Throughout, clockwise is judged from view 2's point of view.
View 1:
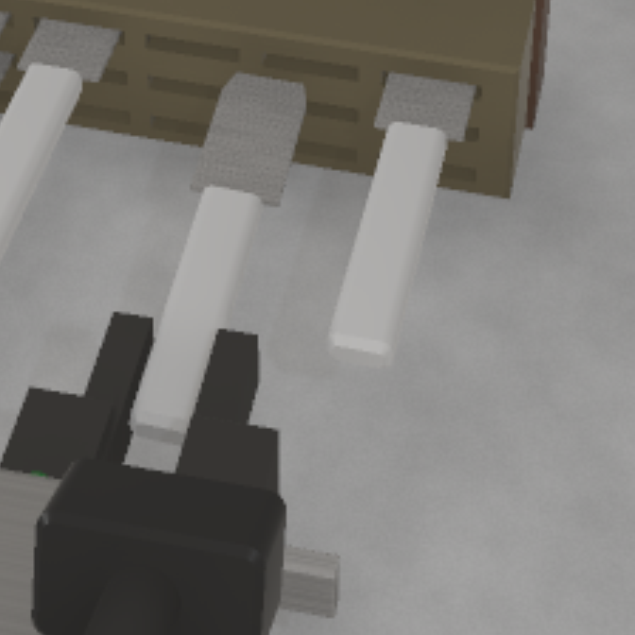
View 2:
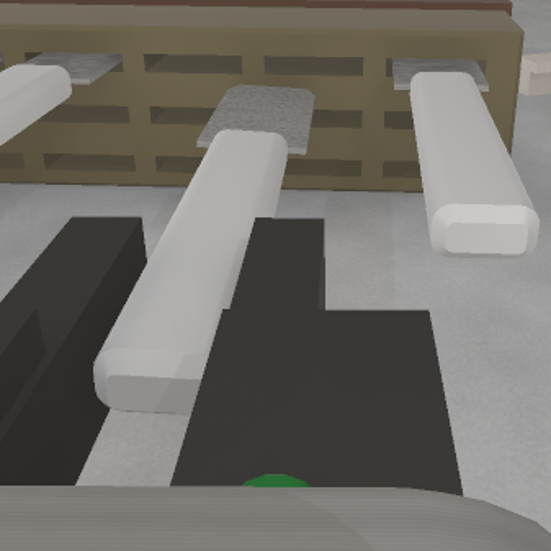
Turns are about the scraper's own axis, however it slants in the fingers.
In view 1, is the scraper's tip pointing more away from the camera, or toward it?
Away
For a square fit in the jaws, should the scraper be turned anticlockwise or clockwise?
Anticlockwise
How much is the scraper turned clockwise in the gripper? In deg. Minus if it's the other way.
4
